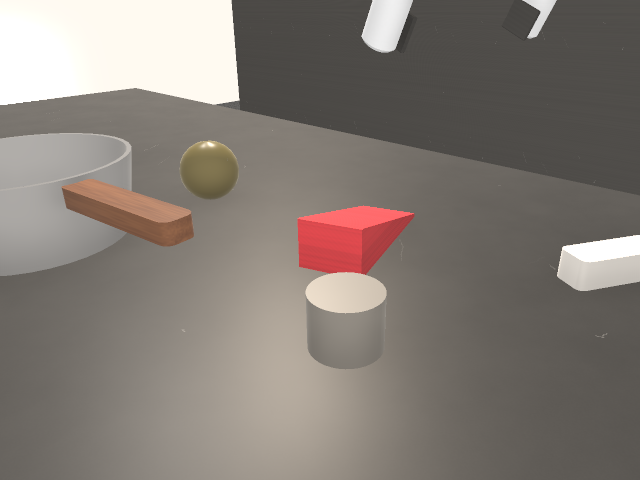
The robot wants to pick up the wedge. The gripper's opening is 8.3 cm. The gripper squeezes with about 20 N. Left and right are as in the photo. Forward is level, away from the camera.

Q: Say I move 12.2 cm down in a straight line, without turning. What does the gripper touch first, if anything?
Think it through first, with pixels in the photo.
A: Path of the gripper's tip: [458, 38] to [437, 274]
Height above the table: 14.6 cm to 2.4 cm
After 11.2 cm, a finger hits the cylinder at [386, 293].
Answer: The cylinder
